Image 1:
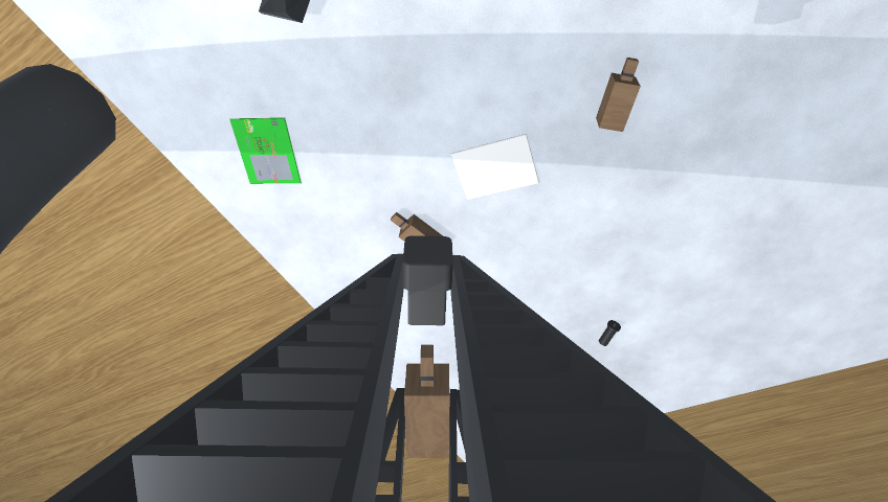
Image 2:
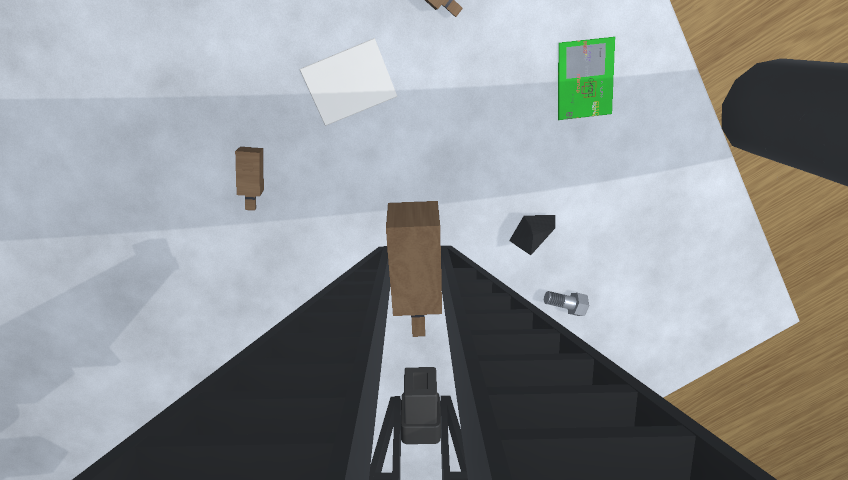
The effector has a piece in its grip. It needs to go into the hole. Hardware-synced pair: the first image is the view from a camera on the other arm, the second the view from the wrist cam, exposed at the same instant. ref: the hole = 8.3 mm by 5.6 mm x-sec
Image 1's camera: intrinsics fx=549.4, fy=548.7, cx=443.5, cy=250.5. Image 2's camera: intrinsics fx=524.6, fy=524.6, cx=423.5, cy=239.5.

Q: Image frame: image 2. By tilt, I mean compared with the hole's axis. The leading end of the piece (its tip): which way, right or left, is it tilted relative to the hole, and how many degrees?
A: Right, 2°

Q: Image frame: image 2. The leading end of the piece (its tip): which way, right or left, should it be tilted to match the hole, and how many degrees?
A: Left, 2°

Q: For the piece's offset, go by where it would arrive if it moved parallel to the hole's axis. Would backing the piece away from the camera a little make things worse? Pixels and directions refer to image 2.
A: Yes

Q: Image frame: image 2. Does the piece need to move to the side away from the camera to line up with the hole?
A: No
